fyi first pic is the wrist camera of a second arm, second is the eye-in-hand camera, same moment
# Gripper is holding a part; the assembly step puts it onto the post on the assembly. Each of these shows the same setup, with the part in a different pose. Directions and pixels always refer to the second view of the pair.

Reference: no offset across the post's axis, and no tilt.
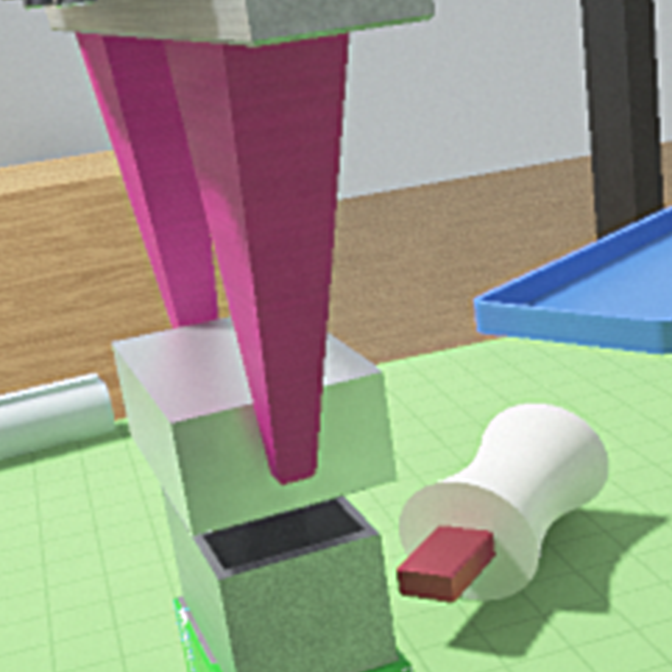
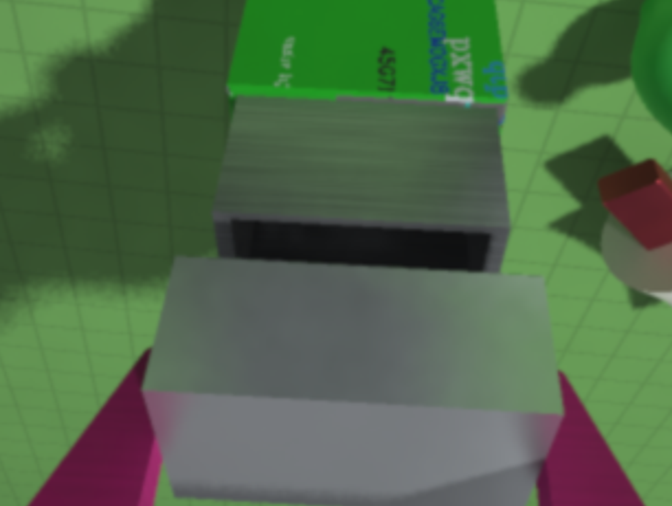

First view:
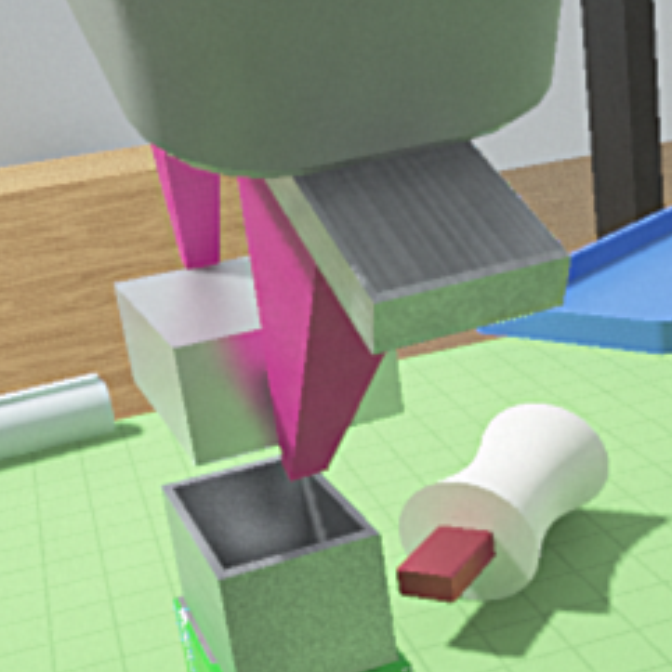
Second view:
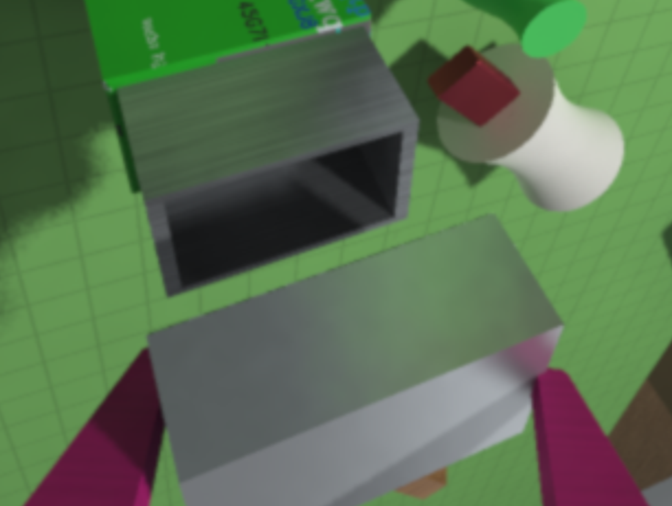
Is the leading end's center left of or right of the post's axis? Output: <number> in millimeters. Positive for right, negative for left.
-0.9
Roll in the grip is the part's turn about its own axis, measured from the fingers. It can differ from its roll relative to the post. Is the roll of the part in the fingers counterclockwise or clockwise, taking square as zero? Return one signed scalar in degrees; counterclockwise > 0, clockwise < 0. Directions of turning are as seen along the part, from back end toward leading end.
0
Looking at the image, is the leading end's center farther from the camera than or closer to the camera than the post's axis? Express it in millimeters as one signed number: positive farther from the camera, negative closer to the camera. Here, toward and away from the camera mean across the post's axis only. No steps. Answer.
+2.0
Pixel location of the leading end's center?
(330,328)
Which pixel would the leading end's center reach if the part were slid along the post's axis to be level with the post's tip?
(288,220)

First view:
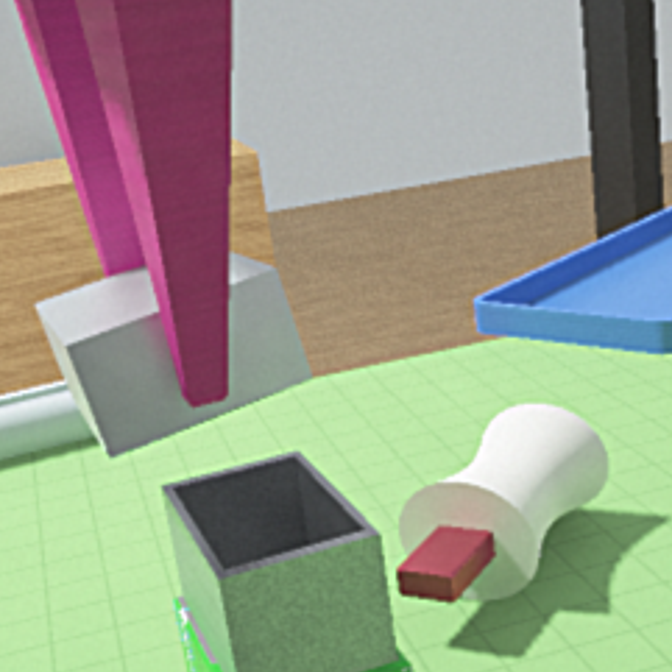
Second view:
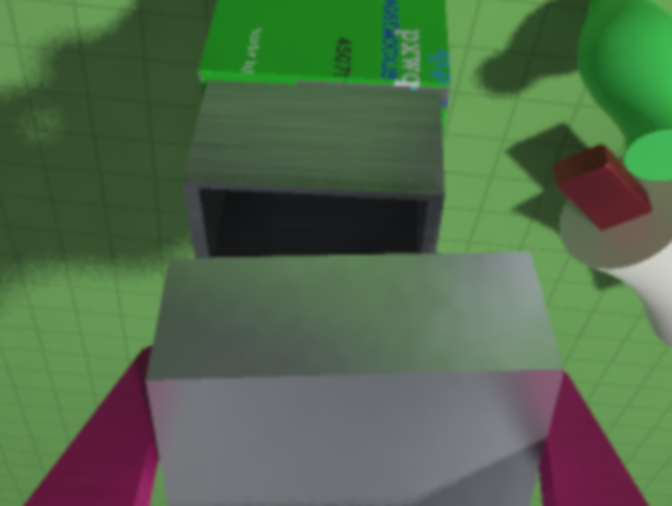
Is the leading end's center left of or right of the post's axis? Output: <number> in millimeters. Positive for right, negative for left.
+6.1
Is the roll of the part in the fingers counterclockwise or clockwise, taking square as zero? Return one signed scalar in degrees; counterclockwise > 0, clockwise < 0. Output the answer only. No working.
0
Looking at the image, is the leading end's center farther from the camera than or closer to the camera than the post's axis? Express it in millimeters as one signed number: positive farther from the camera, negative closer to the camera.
-7.8
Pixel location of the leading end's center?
(349,330)
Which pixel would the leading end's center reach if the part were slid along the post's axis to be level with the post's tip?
(355,208)

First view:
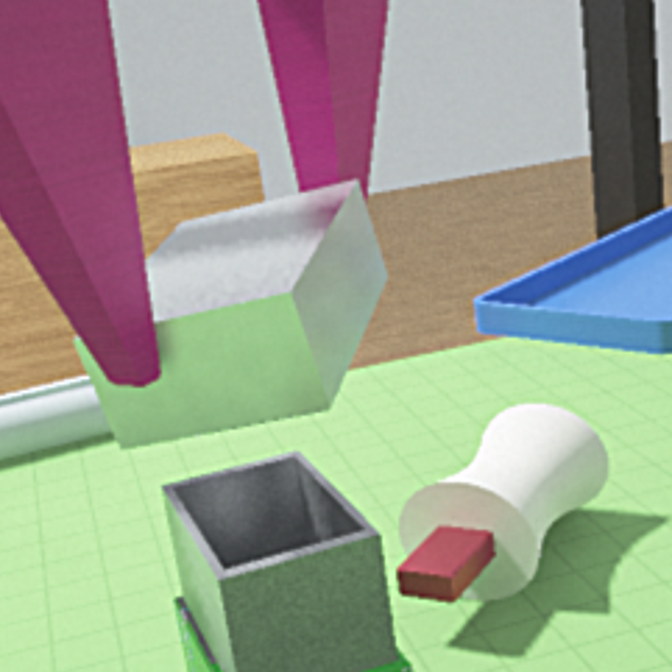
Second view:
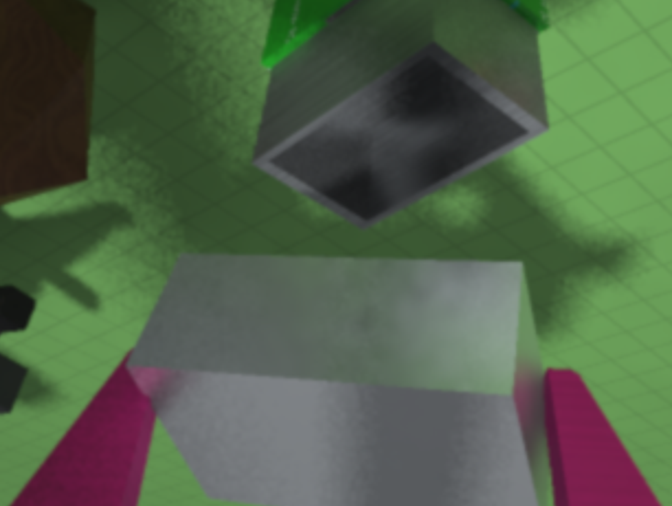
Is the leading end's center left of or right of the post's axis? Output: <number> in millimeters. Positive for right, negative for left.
-2.1
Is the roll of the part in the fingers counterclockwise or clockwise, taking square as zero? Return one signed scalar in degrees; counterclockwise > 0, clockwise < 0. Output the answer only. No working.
+16
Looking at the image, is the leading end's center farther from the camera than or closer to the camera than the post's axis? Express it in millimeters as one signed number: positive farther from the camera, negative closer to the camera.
+6.6
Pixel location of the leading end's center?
(367,330)
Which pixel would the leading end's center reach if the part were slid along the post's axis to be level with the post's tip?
(378,173)
